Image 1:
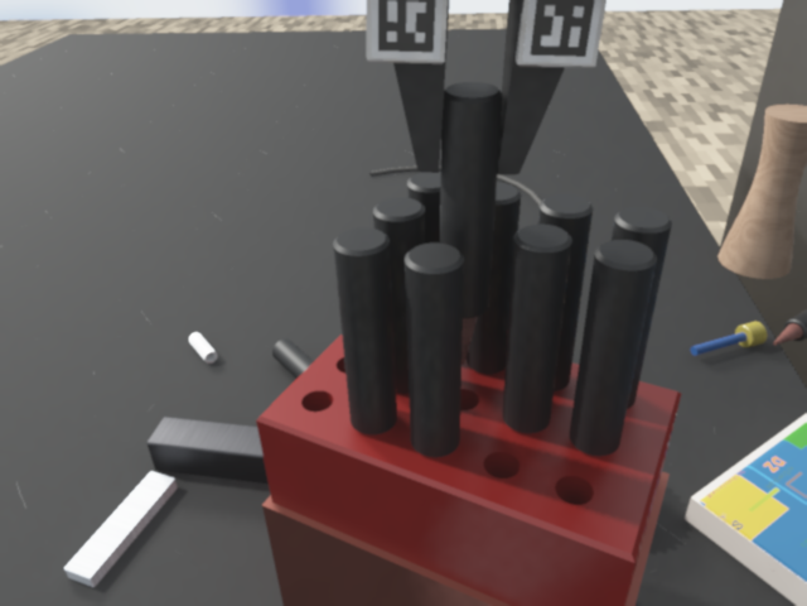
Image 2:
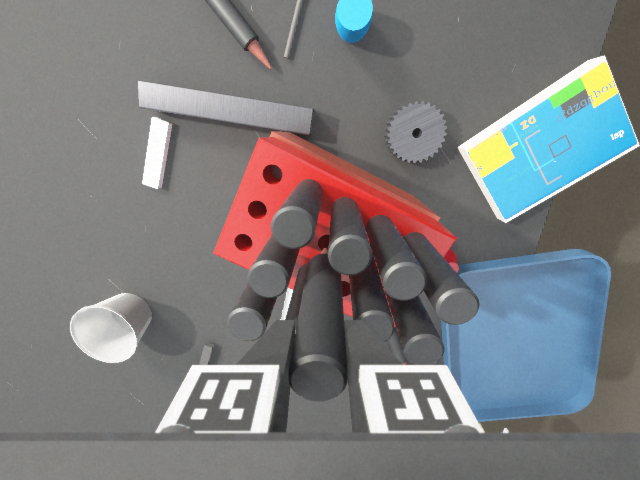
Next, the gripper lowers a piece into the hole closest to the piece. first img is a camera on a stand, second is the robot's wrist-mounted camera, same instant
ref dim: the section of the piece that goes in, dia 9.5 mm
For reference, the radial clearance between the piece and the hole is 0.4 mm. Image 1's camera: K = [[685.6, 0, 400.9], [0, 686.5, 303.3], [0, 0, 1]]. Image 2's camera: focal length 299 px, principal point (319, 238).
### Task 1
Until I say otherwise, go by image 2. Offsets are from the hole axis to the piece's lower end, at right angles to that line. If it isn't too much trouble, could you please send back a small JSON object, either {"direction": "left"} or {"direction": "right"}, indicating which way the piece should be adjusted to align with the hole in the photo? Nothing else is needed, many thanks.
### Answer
{"direction": "right"}
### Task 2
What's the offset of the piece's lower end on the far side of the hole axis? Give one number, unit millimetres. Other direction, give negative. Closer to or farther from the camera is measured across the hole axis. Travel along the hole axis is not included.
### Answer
-1.5
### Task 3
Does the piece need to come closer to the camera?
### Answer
No.
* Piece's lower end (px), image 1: (461, 362)
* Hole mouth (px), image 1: (463, 399)
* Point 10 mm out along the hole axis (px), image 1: (463, 374)
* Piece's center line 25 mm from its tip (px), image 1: (464, 295)
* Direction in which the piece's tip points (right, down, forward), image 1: [0.02, 0.83, 0.56]
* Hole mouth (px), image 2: (327, 243)
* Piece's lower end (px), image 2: (325, 249)
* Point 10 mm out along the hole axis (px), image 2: (326, 250)
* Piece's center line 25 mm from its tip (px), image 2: (323, 271)
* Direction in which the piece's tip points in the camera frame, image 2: [0.04, -0.34, 0.94]
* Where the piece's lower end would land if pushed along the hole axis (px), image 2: (325, 240)
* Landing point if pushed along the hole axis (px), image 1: (461, 396)
